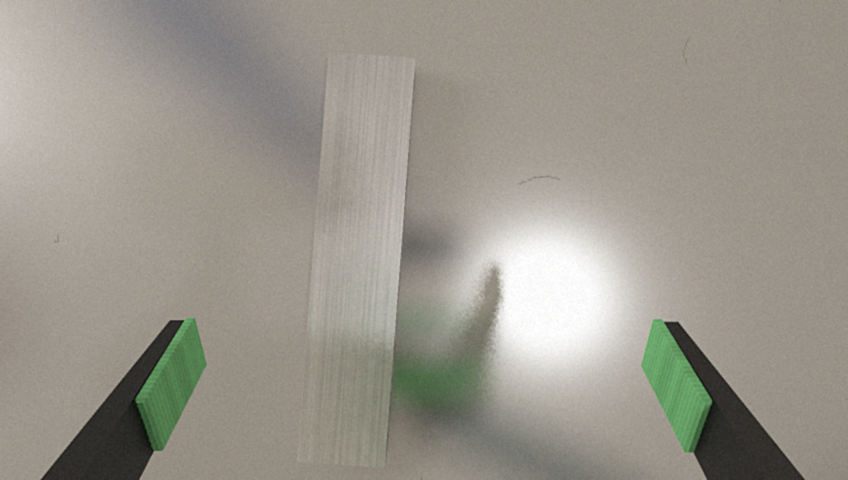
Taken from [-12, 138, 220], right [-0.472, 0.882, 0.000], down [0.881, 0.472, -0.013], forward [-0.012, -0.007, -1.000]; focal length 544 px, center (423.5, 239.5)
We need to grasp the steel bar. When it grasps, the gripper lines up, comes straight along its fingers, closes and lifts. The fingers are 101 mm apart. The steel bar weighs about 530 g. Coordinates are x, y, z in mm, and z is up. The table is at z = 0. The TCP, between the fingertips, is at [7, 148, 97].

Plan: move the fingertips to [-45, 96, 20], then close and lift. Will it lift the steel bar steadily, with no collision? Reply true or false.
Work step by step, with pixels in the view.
Open fingertips: [229, 114] and [502, 115]
Their height above the table: 20 mm
Way in: clear.
Between the pads: nothing. They close 4 mm short of it.
Answer: false

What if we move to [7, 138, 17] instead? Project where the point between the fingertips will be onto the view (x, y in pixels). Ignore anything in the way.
[398, 290]

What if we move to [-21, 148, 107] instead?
[486, 232]

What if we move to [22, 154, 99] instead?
[415, 412]

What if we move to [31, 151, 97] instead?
[386, 439]
